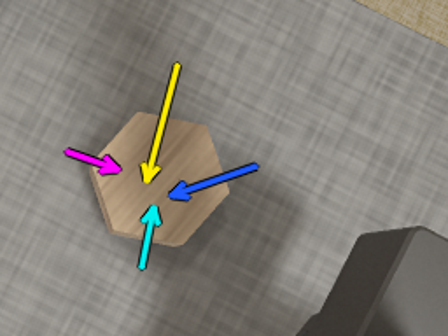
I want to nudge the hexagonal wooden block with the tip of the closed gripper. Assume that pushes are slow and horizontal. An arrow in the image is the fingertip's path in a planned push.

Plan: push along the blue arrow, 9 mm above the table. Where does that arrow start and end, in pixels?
From (255, 166) to (172, 195)

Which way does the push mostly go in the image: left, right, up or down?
left

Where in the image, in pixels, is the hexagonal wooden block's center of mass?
(156, 181)

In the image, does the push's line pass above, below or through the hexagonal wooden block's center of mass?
Below it

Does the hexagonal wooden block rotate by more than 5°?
Yes.
